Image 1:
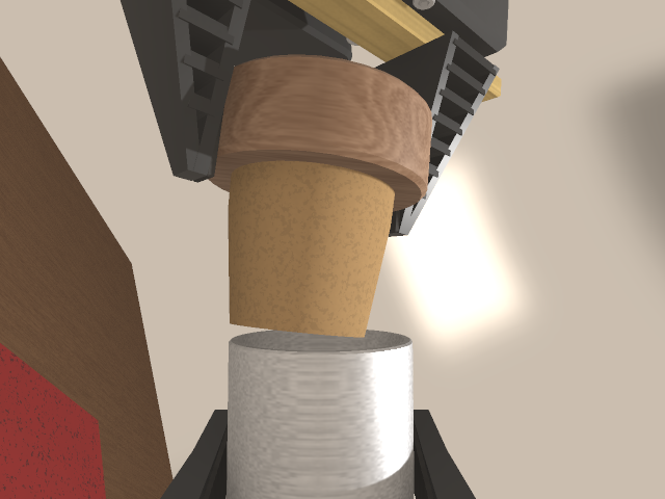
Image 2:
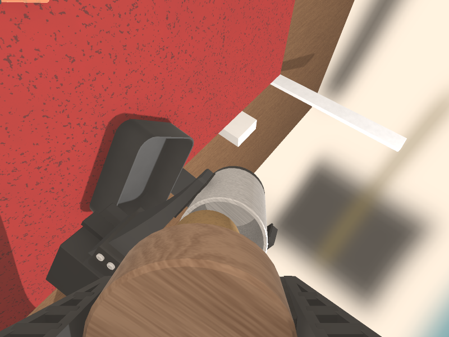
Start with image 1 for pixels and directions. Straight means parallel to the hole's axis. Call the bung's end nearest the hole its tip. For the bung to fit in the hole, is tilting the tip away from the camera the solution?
Yes

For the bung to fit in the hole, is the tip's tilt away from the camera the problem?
No

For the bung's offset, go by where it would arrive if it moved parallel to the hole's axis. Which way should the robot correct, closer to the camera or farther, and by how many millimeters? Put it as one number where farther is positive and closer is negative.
+2.8 mm

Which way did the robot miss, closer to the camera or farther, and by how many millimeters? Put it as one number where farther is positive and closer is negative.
-2.8 mm

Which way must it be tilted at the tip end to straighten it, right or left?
right

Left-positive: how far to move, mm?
-4.6 mm

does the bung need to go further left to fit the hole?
no
